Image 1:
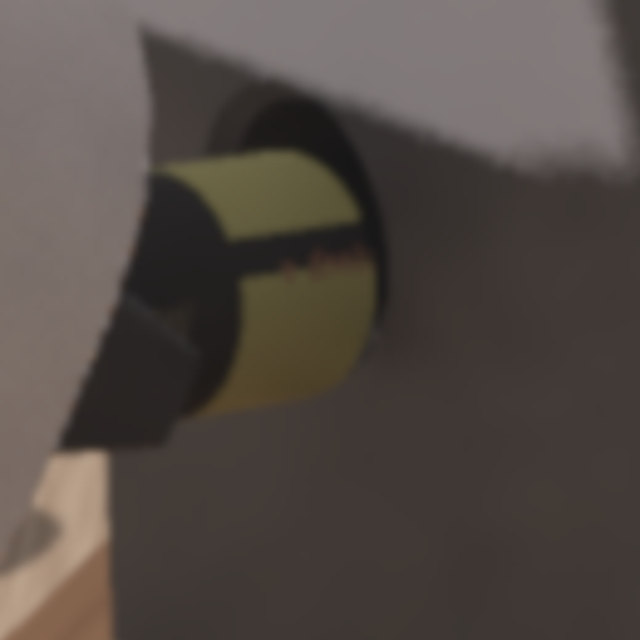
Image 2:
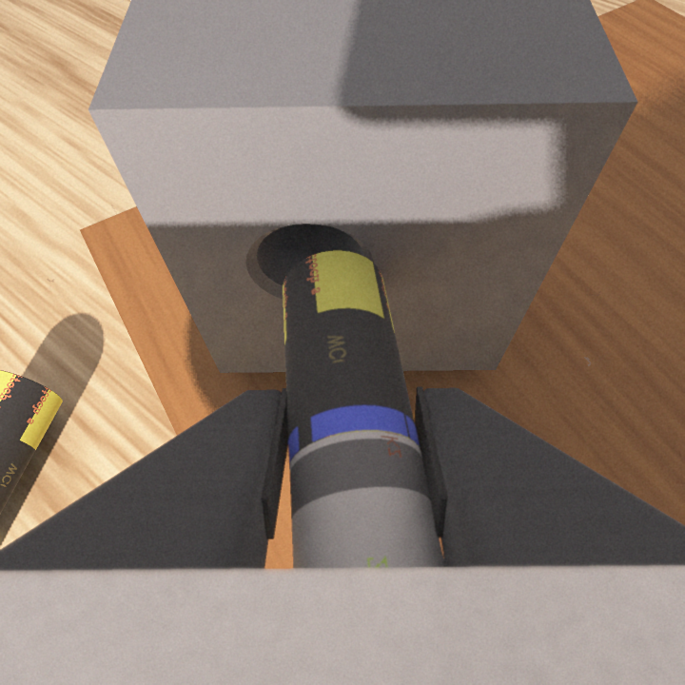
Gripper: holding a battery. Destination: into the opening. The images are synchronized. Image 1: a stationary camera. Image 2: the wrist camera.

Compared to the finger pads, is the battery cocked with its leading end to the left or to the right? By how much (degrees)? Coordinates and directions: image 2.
Left, 6 degrees

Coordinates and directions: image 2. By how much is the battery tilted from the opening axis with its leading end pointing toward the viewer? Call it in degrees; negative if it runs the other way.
-9

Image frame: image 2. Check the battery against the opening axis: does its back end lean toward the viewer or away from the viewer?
Toward

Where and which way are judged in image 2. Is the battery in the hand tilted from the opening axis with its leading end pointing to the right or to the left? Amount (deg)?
Left, 5 degrees

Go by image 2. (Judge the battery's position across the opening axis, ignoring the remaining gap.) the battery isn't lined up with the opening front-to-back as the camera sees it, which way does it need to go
forward, toward the camera

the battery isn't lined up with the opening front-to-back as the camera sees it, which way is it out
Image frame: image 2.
back, away from the camera

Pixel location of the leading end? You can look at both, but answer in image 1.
x=291, y=274

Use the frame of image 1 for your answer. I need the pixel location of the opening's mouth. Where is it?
x=293, y=230

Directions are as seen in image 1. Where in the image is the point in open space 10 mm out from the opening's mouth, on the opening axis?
x=200, y=257

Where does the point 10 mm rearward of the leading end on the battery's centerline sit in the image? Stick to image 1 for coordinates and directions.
x=204, y=288

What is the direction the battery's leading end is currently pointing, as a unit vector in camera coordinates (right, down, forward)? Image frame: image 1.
[0.68, -0.01, 0.74]

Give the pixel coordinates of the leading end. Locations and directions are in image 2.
x=333, y=288

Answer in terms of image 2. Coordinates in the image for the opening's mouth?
x=310, y=268

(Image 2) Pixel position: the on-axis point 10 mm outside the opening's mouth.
x=309, y=308

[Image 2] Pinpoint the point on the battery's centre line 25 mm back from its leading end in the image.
x=345, y=388

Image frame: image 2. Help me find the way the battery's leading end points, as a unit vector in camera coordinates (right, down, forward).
[-0.11, -0.77, 0.63]

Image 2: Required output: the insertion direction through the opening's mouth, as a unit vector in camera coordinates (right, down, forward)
[-0.01, -0.86, 0.51]

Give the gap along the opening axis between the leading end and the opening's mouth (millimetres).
4 mm

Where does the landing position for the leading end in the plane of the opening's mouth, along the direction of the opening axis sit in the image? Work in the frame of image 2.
x=333, y=273

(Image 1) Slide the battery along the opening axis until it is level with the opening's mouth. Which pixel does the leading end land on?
x=327, y=263

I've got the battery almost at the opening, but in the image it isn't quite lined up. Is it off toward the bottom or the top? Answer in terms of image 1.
bottom

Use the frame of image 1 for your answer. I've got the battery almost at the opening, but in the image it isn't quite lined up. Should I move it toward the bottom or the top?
top

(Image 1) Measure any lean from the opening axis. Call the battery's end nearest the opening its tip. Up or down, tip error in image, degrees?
Down 6°

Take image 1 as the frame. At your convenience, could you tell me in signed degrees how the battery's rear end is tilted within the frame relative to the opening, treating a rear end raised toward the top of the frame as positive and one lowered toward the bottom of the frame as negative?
+6°
